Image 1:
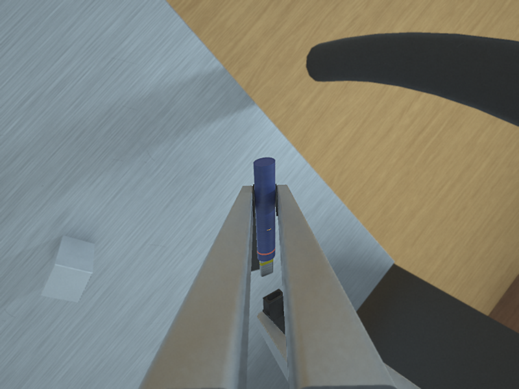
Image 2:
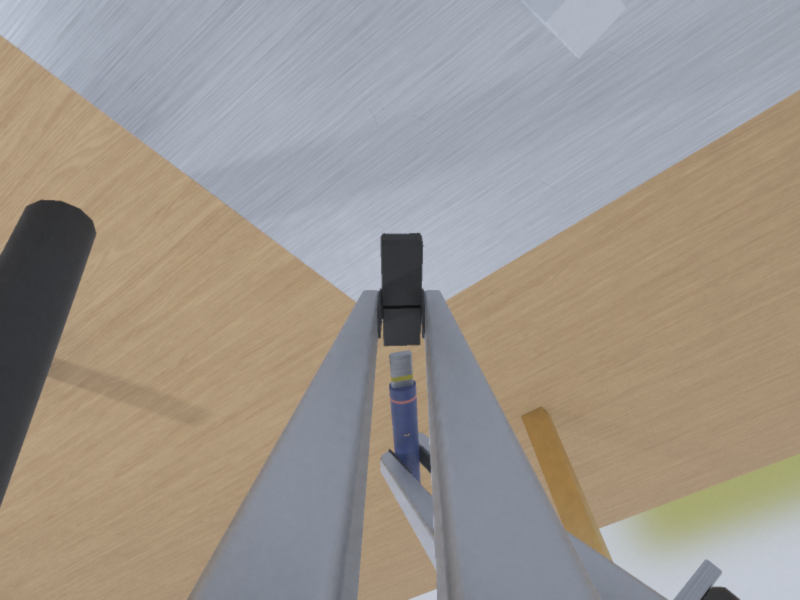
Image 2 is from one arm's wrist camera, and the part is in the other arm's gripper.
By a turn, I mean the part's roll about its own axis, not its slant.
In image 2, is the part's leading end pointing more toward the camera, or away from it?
Toward
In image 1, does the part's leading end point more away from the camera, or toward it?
Away
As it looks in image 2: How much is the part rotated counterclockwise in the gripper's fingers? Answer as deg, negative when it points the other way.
-26
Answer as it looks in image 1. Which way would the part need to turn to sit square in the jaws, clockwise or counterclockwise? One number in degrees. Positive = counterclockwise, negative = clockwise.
-26
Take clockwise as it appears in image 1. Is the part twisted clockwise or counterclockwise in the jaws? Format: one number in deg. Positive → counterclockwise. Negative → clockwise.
26
